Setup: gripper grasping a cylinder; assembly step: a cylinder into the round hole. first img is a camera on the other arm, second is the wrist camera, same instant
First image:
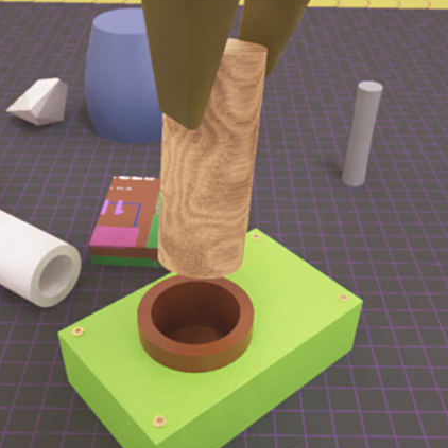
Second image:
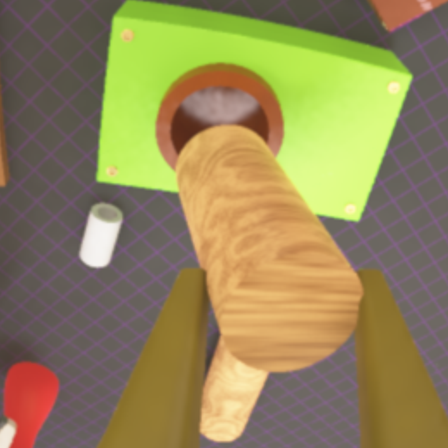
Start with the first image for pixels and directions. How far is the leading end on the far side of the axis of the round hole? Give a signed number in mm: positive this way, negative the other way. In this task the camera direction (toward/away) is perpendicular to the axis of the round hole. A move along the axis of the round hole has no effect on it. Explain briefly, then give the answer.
The first image: leading end at (200, 256), round hole at (195, 311)
The second image: leading end at (224, 171), round hole at (219, 132)
Let g be the gap along the axis, d the offset away from the first image's camera, and s the offset to the right in the first image
s ≈ 1.9 mm
In the first image it looks 18.3 mm out along the axis: 0.71 g + 0.71 d = 18.3
In the second image it looks 11.5 mm out along the axis: 0.41 g - 0.61 d + 0.68 s = 11.5
Solving: g = 25.4 mm, d = 0.4 mm
So: 0.4
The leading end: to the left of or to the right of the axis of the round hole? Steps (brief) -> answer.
Leading end at (200, 256), round hole at (195, 311)
Gap along the axis ≈ 25.3 mm
Pushed straight in, it lands at (201, 310)
Its miss has a component of 5.3 px to the right
Scale that way ≈ 2.75 px/mm
Offset = 5.3 / 2.75 = 1.9 mm
So: right
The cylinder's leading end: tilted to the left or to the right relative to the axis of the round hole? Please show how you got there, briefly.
Leading end at (200, 256)
50 mm back along its center line: (211, 110)
If it were straight, that would be at (200, 122)
The difference has a component of 11.8 px to the right
At about 3.42 px/mm, that's 11.8 / 3.42 = 3.5 mm
Its back end leans asin(3.5 / 50) = 4° that way, so its leading end points to the left
So: left
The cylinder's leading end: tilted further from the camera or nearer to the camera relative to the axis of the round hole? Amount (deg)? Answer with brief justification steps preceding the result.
Leading end at (200, 256)
50 mm back along its center line: (211, 110)
If it were straight, that would be at (200, 122)
The difference has a component of 15.2 px further from the camera
At about 1.57 px/mm, that's 15.2 / 1.57 = 9.7 mm
Its back end leans asin(9.7 / 50) = 11° that way, so its leading end points nearer to the camera
So: 11° nearer
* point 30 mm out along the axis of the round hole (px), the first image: (195, 247)
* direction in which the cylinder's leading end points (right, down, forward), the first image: [-0.08, 0.88, 0.47]
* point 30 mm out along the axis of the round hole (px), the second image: (218, 176)
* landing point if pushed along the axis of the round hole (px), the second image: (224, 135)
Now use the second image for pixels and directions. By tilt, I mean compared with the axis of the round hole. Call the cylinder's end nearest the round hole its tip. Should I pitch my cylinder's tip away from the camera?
No.
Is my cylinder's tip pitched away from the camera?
Yes.
